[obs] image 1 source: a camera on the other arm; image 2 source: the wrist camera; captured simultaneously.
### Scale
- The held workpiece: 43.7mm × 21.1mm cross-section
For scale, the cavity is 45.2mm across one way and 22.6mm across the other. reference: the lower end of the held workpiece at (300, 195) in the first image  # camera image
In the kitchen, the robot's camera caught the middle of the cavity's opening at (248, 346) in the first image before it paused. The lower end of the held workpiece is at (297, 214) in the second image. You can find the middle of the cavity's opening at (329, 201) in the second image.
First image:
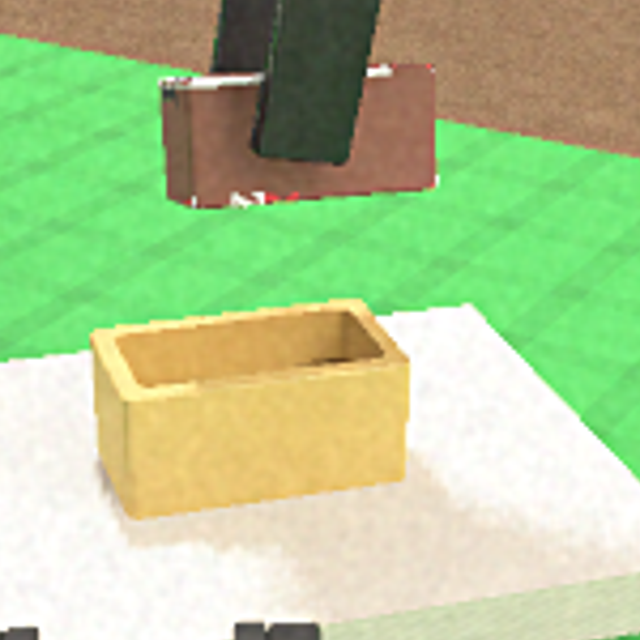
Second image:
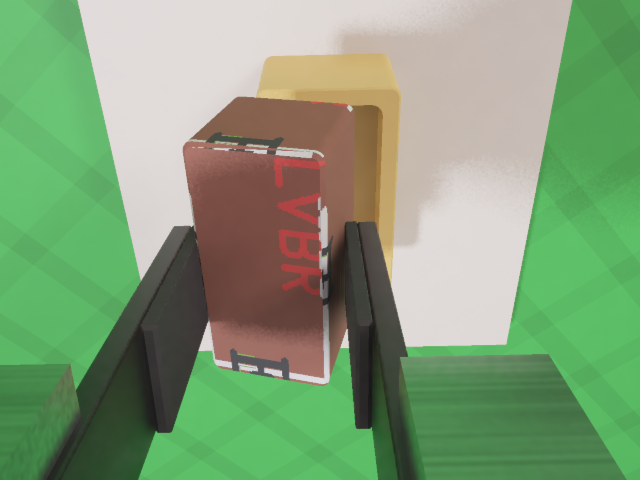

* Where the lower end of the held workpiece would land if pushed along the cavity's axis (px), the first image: (298, 324)
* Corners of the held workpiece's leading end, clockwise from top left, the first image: (169, 200), (395, 181), (434, 189), (196, 210)
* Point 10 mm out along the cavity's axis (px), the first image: (248, 293)
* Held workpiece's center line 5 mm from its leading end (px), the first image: (299, 165)

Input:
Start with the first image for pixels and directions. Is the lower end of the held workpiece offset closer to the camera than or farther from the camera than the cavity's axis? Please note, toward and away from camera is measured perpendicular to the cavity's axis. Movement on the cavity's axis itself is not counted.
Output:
Farther
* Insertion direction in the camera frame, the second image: [-0.01, -0.55, 0.84]

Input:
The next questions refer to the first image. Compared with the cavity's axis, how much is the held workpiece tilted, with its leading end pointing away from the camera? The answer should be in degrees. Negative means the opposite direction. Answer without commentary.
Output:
-14.7

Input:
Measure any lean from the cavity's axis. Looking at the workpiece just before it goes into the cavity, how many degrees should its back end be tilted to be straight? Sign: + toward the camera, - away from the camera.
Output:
+14.7°
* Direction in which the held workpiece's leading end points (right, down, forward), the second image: [0.25, -0.52, 0.82]
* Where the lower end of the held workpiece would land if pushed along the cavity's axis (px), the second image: (300, 156)

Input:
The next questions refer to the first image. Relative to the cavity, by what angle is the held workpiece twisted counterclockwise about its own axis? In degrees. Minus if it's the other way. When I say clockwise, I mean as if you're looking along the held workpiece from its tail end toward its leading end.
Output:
0.0

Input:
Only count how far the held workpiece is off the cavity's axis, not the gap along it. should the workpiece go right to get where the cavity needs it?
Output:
no
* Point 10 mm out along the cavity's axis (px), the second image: (330, 224)
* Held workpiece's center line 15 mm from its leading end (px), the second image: (271, 258)
